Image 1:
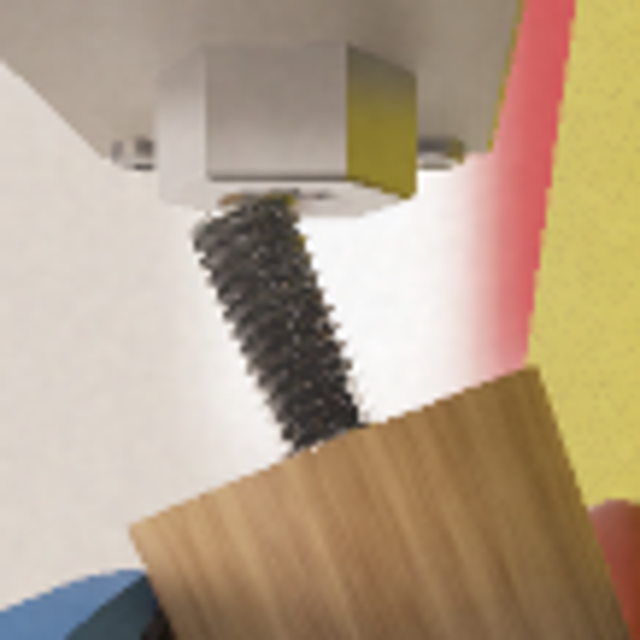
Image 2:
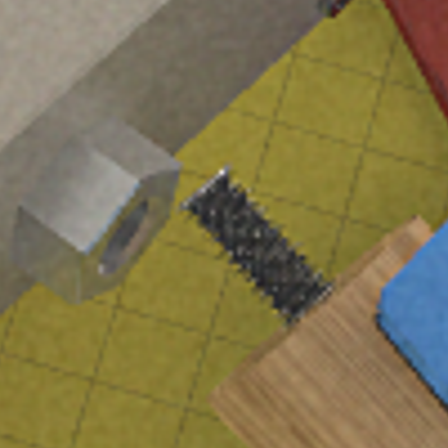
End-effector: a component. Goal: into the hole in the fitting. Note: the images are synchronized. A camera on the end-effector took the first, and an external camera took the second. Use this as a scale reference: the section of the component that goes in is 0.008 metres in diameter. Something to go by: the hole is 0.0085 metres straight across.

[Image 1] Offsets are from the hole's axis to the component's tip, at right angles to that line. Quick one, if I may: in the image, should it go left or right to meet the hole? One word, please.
right

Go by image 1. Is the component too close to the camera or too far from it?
Too close

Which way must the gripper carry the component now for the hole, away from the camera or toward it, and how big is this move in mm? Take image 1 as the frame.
Away from the camera, 8.8 mm.

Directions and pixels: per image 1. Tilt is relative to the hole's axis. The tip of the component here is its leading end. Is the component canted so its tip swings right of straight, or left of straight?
Left

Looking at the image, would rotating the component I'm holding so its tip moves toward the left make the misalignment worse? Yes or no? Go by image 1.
Yes
